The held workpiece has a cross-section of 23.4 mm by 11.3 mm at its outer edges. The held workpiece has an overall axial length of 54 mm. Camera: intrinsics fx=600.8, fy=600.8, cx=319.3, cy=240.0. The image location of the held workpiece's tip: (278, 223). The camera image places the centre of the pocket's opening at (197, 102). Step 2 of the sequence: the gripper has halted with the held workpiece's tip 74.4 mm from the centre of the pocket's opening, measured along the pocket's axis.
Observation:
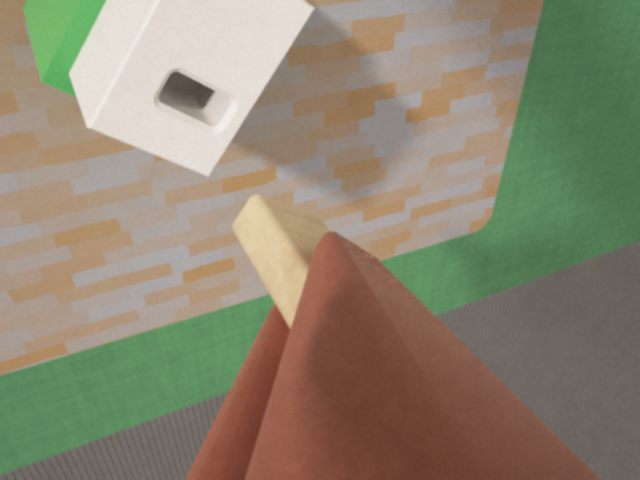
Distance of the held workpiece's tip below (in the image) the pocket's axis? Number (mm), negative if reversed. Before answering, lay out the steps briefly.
Tip at (278, 223), pocket at (197, 102)
Gap along the axis ≈ 74.4 mm
Pushed straight in, it lands at (195, 100)
Its miss has a component of 2.6 px toward the top of the picture
Scale that way ≈ 2.78 px/mm
Offset = 2.6 / 2.78 = 0.9 mm
Answer: -0.9

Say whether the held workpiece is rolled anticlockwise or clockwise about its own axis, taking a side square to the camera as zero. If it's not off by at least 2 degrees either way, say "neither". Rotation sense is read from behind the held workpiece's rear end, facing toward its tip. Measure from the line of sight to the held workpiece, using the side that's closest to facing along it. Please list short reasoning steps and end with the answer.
Across its tip, its midline runs from (267, 240) to (289, 207)
Square to the camera, that would run from (260, 235) to (295, 212)
So it's rolled about 28° anticlockwise
Answer: Anticlockwise

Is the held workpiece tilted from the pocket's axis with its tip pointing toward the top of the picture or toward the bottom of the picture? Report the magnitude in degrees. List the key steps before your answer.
Tip at (278, 223)
10 mm back along its center line: (294, 247)
If it were straight, that would be at (294, 247)
The difference has a component of 0.5 px toward the bottom of the picture
At about 3.26 px/mm, that's 0.5 / 3.26 = 0.2 mm
Its rear end leans asin(0.2 / 10) = 1° that way, so its tip points toward the top of the picture
Answer: 1 degree up

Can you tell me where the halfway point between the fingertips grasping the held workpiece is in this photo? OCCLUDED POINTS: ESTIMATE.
(322, 286)

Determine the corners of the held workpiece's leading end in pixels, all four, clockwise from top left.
(253, 193), (322, 219), (300, 251), (230, 228)

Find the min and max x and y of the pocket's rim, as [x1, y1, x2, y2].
[156, 71, 235, 131]

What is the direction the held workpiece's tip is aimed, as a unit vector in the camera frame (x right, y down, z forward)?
[-0.43, -0.58, 0.69]

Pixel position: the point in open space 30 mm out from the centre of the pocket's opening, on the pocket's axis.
(225, 143)
